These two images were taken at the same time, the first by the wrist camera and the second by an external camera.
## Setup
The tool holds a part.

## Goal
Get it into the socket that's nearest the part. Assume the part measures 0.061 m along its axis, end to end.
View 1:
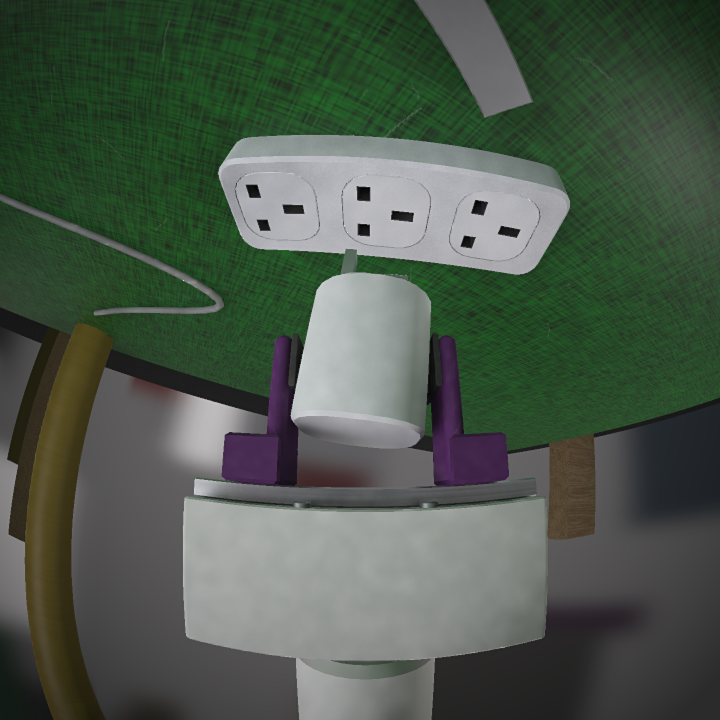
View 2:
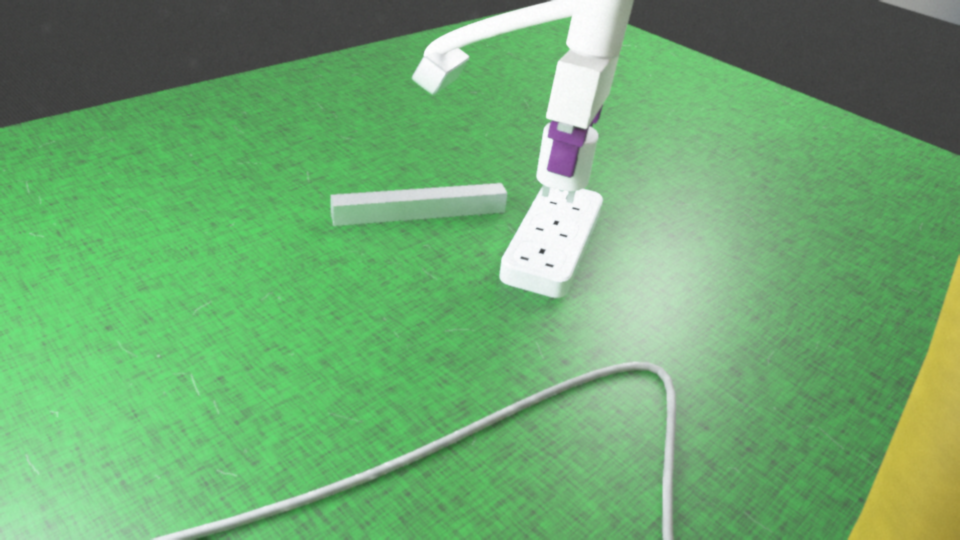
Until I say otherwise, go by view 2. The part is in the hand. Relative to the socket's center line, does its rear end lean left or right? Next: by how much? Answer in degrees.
0 deg
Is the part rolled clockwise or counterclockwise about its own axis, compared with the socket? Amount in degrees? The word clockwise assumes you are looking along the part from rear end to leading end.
0 deg
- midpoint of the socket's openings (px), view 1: (385, 214)
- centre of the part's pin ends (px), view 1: (377, 275)
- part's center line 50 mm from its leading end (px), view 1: (361, 402)
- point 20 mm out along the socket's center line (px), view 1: (381, 247)
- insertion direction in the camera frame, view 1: [0.11, -0.90, 0.42]
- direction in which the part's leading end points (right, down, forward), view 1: [0.12, -0.90, 0.42]
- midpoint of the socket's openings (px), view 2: (554, 226)
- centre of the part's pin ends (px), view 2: (560, 194)
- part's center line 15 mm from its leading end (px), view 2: (562, 179)
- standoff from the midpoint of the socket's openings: 34 mm
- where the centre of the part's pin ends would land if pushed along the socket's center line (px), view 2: (554, 226)
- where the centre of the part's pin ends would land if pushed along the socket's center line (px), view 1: (384, 214)
